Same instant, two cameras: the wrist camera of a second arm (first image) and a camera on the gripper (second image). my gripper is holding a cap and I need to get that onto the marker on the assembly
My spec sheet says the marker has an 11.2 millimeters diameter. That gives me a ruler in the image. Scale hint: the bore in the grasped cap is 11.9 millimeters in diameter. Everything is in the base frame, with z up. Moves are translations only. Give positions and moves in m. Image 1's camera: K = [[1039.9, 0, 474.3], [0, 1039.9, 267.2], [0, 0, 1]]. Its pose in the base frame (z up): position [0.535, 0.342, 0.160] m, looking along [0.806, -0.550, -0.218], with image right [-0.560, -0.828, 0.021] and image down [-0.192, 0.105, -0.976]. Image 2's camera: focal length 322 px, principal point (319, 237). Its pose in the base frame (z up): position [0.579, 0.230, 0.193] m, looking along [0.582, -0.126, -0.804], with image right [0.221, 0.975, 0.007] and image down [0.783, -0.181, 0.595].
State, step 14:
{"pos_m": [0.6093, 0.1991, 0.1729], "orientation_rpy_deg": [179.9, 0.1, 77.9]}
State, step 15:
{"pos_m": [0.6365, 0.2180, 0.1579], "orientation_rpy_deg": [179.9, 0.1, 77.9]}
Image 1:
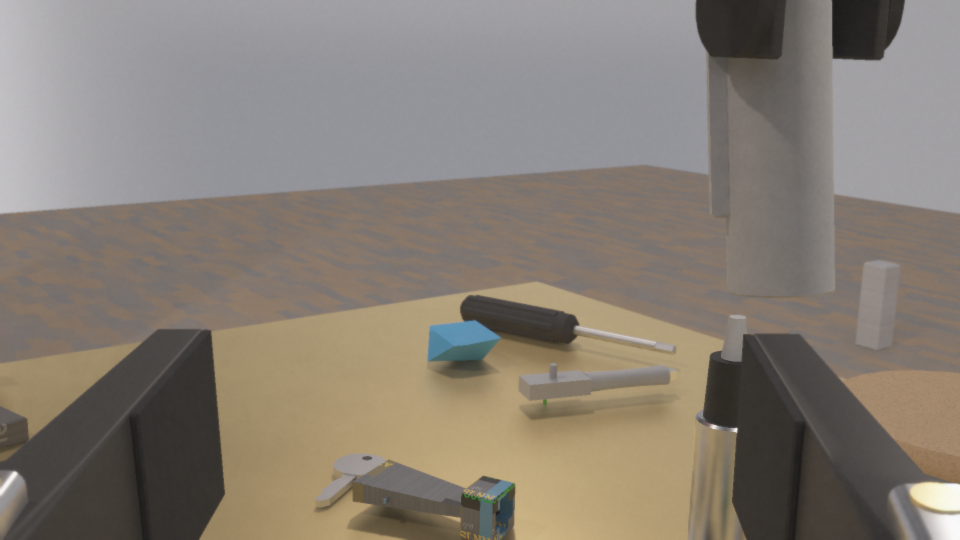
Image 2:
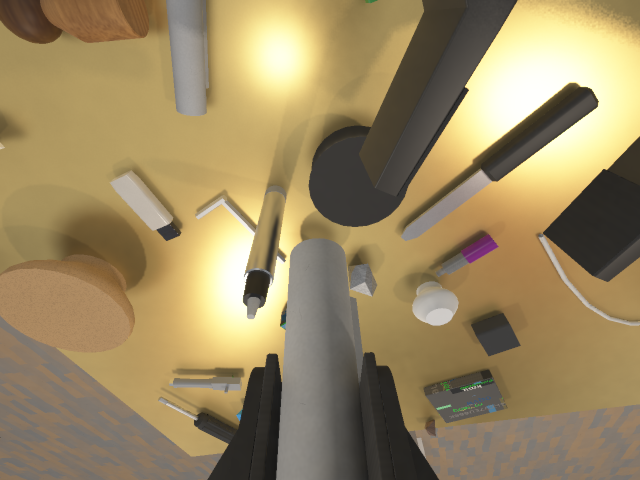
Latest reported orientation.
[179.9, 0.1, 77.9]
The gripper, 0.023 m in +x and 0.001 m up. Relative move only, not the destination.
[0.0230, 0.0000, 0.0010]
